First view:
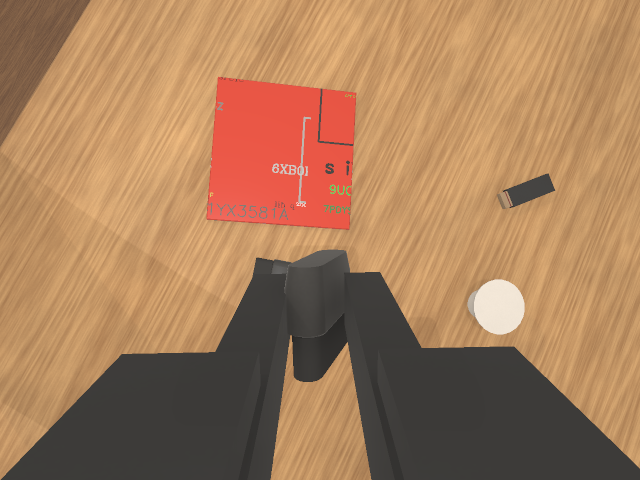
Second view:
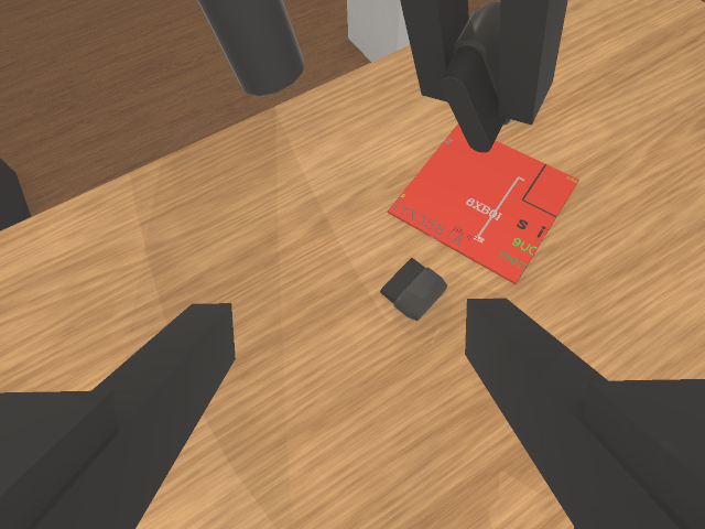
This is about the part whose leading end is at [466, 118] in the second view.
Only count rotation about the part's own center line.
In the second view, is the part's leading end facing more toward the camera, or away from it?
toward
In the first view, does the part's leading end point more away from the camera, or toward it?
away
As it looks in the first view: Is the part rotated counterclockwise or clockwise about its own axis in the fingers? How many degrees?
19 degrees clockwise
